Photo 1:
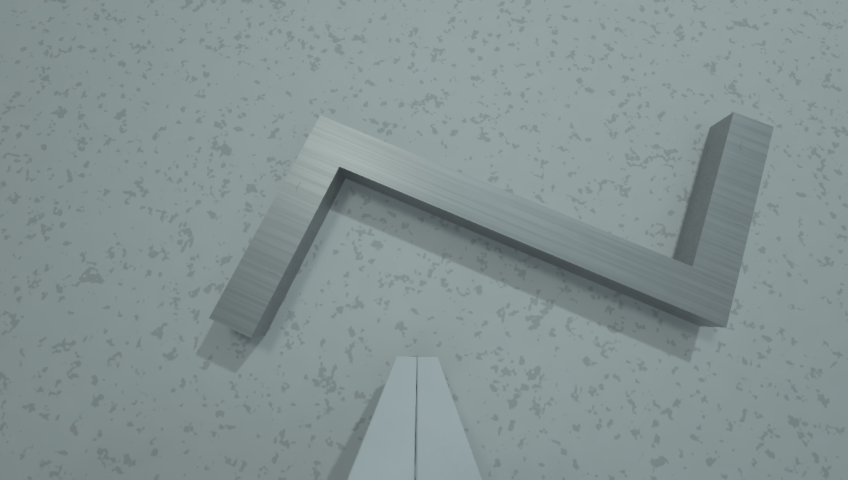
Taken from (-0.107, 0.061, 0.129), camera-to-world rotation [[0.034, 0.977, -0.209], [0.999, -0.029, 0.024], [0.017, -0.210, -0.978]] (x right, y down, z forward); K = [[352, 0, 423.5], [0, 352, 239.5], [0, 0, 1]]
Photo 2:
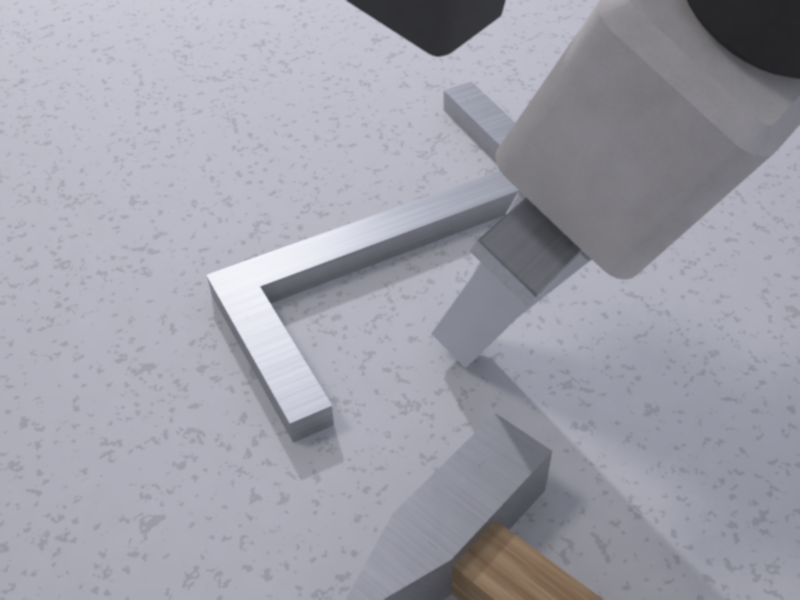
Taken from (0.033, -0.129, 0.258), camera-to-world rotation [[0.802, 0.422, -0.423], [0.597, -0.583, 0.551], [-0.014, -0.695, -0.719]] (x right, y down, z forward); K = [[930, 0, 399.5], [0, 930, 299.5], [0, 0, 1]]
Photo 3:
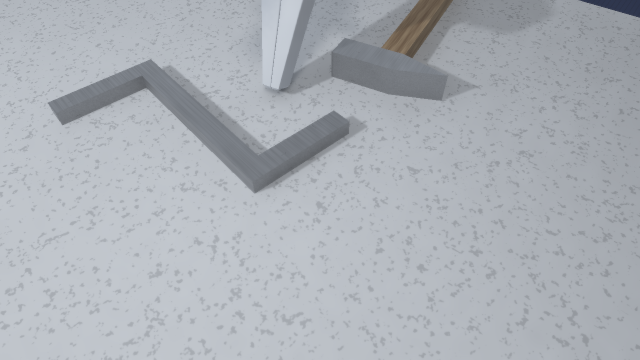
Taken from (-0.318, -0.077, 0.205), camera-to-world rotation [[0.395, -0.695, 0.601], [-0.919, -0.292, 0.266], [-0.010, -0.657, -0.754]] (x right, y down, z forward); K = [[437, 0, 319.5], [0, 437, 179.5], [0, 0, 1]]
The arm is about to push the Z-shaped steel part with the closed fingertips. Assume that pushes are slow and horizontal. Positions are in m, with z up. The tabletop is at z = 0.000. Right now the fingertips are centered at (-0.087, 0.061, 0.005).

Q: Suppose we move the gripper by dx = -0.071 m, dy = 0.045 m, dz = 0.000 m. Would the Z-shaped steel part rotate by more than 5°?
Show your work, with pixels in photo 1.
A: The push goes from (416, 378) to (529, 174).
In photo 1, it goes mostly up.
The center of mass is at (508, 219).
The push's line passes through the center of mass.
Pushing up, through the center of mass, slides it with almost no turn.
Answer: No
